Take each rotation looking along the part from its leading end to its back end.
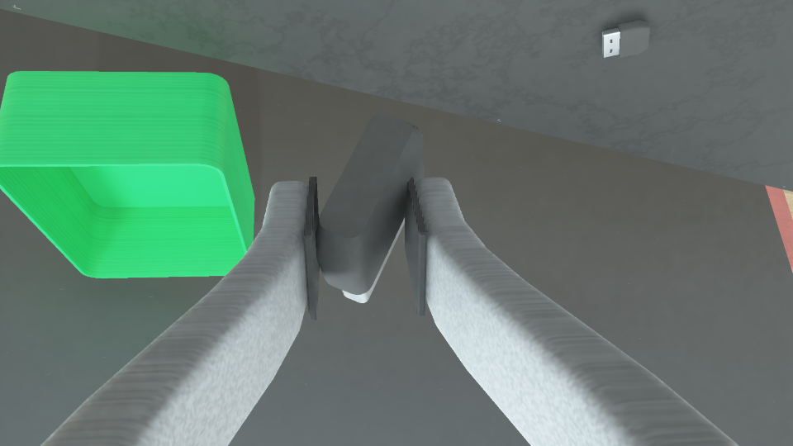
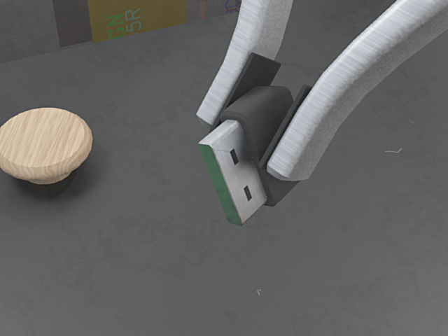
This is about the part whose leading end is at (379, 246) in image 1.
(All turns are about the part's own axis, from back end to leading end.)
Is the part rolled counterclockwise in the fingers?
Yes

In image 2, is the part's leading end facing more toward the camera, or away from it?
Toward
